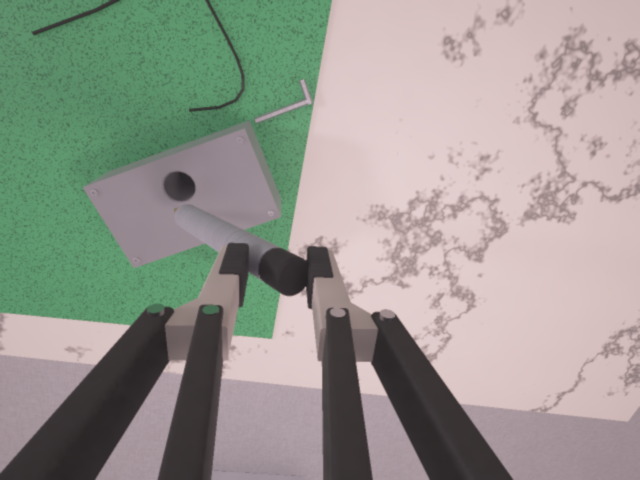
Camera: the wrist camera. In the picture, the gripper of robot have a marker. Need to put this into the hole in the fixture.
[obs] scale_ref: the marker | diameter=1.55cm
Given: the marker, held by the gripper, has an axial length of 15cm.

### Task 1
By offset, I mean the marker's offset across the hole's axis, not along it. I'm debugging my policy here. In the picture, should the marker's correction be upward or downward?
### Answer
Upward

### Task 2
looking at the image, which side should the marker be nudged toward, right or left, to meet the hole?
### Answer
right

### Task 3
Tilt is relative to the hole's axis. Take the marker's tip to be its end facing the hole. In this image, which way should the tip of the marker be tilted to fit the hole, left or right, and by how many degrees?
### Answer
Right, 31.1 degrees

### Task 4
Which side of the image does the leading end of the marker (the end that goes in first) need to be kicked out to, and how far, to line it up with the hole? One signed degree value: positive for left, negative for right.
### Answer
-31.1°

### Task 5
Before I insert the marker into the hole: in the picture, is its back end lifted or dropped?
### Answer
Lifted

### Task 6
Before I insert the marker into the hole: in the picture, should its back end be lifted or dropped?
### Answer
Dropped
